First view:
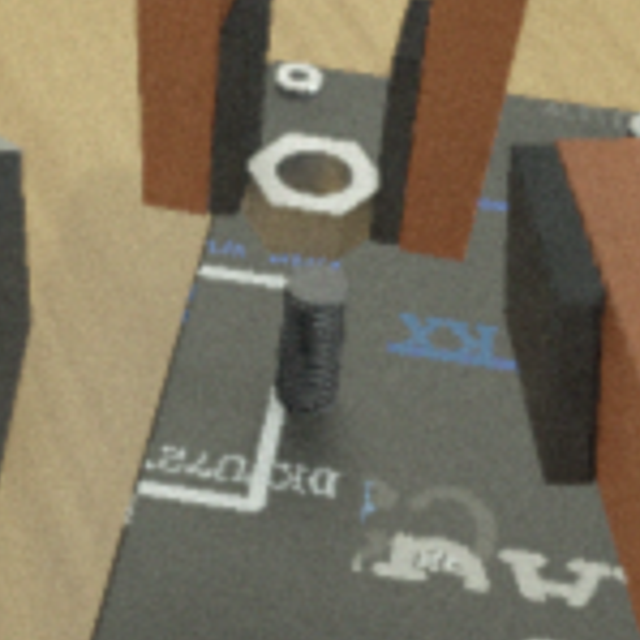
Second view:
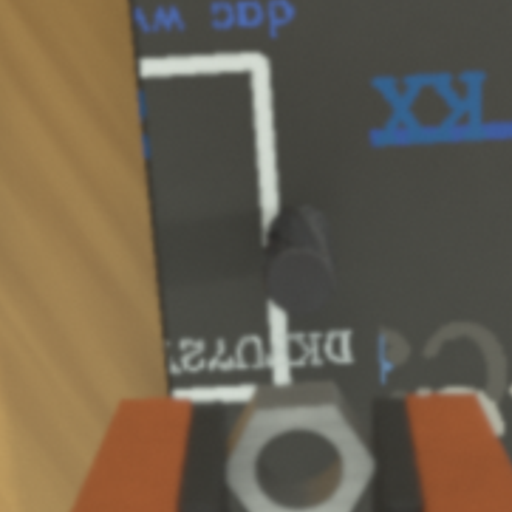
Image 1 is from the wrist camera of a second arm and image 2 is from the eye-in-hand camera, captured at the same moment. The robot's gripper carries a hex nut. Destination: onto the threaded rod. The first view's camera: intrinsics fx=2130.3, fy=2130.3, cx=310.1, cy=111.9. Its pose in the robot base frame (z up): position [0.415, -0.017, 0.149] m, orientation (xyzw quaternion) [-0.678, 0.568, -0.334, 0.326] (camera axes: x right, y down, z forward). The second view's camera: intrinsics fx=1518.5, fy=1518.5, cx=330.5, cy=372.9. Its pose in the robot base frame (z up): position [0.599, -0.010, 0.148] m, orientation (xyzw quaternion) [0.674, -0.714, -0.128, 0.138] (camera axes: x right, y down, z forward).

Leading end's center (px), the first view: (309, 223)
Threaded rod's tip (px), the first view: (317, 283)
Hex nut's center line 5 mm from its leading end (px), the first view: (314, 173)
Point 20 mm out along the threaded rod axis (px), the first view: (337, 94)
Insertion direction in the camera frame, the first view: [-0.08, 0.82, 0.56]
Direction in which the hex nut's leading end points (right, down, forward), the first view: [-0.09, 0.83, 0.56]
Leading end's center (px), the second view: (298, 441)
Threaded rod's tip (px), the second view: (299, 283)
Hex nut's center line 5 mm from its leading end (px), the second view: (299, 469)
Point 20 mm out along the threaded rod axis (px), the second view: (301, 374)
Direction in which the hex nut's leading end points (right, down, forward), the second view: [-0.03, -0.36, 0.93]
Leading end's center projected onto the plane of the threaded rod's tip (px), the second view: (297, 378)
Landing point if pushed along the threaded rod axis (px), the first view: (297, 342)
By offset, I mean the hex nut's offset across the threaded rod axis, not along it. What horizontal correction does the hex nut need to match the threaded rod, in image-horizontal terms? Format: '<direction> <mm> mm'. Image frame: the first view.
right 1.2 mm
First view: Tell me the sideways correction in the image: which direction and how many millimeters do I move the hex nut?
Right, 1.2 mm
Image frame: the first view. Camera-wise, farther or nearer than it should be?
Nearer
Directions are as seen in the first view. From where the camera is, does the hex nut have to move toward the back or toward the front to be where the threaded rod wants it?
back
